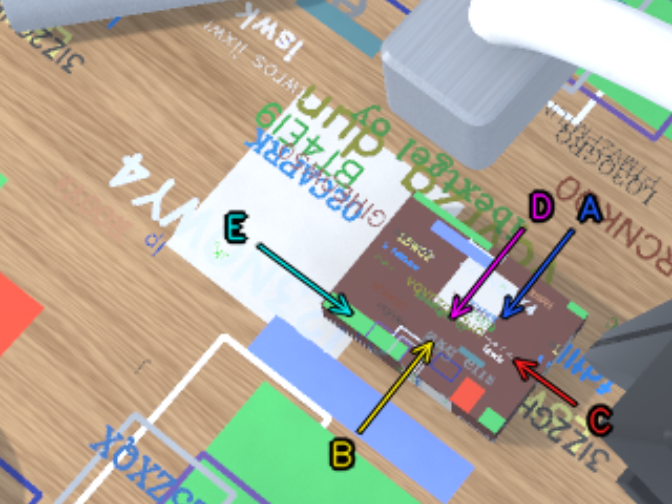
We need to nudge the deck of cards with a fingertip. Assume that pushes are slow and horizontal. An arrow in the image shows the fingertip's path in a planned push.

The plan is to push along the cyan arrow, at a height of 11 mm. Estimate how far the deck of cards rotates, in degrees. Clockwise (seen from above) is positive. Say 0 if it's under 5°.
-8
